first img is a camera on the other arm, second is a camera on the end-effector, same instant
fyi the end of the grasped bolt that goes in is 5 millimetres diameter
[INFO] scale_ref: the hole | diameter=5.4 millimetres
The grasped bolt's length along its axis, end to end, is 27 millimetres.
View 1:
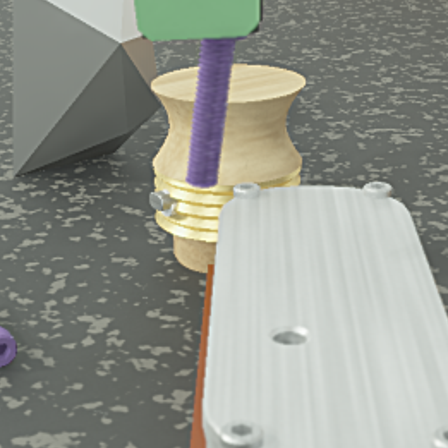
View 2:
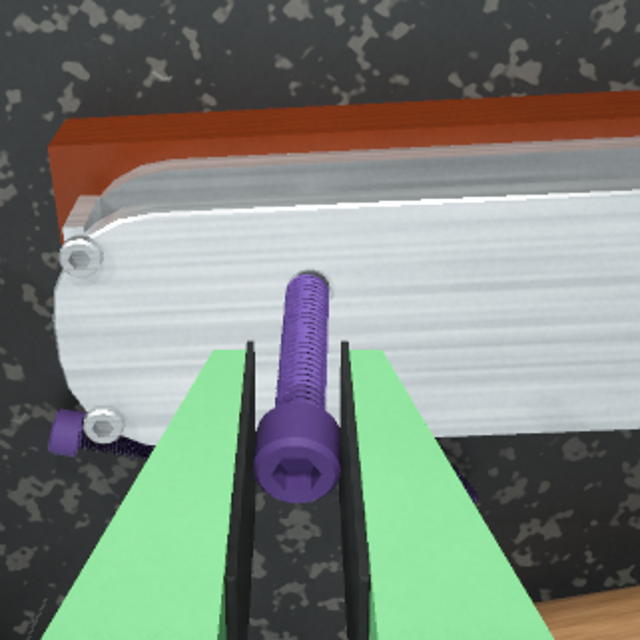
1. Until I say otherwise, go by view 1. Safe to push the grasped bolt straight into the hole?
Not yet. Swing the grasped bolt's back end 7° left and 2° to the far side, pivoting on its leading end. Shift the grasped bolt 14 mm right. Then guide it straight in.
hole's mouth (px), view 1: (290, 335)
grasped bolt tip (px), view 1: (201, 182)
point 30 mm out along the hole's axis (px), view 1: (297, 151)
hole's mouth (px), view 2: (310, 290)
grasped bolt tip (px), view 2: (307, 291)
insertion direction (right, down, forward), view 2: [0.01, -0.32, 0.95]
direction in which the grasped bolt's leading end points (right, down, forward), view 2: [0.04, -0.43, 0.90]
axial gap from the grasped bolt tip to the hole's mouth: 25 mm
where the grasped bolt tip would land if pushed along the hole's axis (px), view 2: (307, 199)
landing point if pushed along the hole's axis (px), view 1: (202, 332)
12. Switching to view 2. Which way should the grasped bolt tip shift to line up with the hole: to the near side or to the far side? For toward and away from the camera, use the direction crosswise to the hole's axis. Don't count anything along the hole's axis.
far side
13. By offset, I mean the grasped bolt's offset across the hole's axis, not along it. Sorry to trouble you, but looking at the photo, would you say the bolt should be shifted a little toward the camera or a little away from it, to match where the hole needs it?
away
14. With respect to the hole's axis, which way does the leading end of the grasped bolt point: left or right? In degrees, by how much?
right, 2°
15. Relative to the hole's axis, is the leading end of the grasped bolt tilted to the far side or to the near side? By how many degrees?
near side, 7°
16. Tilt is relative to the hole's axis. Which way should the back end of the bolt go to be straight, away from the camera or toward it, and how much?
Toward the camera, 7 degrees.
